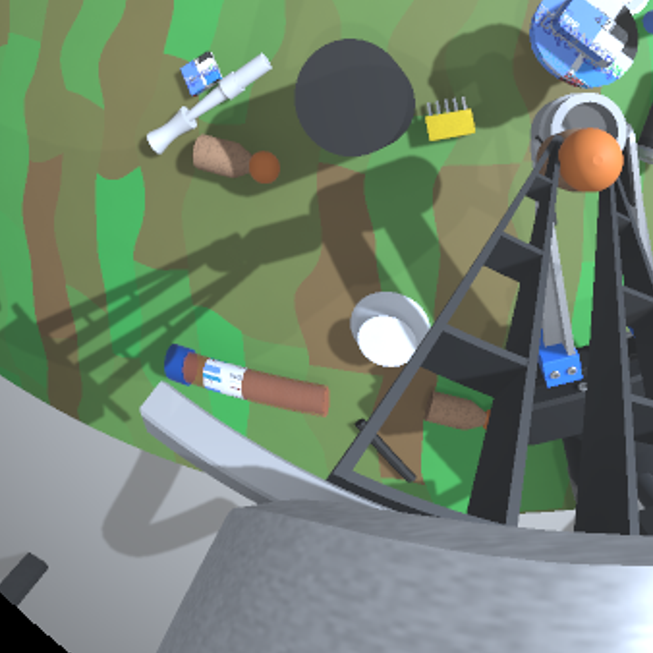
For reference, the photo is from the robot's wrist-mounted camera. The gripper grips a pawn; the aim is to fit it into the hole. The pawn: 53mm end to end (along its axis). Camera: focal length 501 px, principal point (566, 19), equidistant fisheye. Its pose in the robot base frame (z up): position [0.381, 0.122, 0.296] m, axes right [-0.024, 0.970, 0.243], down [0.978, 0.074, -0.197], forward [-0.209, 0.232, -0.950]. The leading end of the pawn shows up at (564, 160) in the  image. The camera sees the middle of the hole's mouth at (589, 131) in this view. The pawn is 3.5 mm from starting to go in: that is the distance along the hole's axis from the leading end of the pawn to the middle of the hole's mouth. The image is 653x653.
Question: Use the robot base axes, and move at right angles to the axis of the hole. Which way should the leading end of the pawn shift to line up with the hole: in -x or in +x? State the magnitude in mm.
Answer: -x, 11.2 mm
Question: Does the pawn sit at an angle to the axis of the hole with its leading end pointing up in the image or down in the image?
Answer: Down
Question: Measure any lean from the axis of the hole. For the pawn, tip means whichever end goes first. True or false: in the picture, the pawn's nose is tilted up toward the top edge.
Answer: False
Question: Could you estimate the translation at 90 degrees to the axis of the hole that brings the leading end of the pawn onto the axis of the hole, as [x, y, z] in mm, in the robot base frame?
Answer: [-11.2, 10.9, -0.4]
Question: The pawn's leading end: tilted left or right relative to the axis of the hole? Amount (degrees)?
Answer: Right, 3 deg
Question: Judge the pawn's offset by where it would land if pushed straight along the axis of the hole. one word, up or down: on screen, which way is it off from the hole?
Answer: down
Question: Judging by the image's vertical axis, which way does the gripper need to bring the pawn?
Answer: Up
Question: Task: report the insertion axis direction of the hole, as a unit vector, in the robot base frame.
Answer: [0.05, 0.01, -1.00]
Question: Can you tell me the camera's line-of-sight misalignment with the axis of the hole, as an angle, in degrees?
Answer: 16 deg
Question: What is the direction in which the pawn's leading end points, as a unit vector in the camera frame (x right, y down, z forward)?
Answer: [-0.18, 0.27, 0.95]
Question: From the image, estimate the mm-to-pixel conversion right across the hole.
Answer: 2.5
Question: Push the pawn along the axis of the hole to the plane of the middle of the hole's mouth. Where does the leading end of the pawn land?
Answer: (561, 160)
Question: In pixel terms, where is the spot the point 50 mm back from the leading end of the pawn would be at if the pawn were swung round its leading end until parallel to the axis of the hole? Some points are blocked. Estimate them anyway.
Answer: (605, 165)
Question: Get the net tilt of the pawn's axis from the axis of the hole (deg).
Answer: 4 deg
